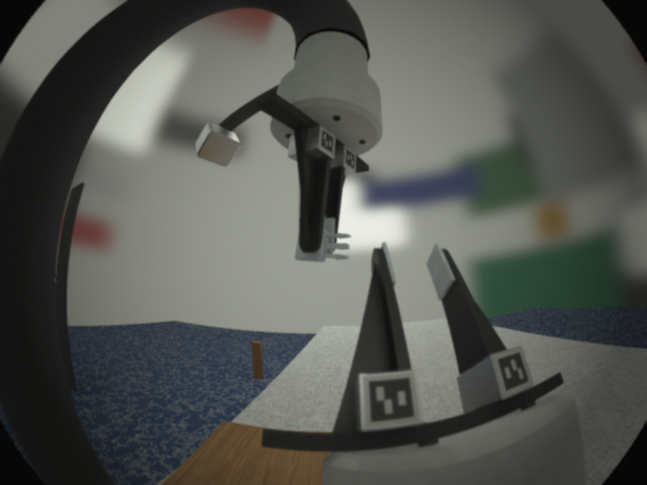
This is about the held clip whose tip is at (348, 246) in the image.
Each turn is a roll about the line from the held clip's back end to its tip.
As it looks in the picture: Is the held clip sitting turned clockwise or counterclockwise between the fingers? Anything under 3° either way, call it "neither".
clockwise
